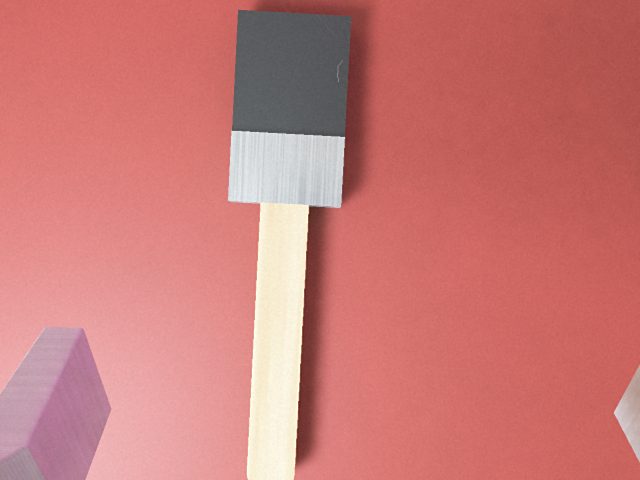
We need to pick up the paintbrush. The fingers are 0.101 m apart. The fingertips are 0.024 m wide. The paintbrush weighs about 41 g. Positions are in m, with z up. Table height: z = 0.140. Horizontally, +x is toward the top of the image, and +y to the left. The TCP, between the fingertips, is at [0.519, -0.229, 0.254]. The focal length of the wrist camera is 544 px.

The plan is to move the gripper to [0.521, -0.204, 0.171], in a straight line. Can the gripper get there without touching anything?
Yes.
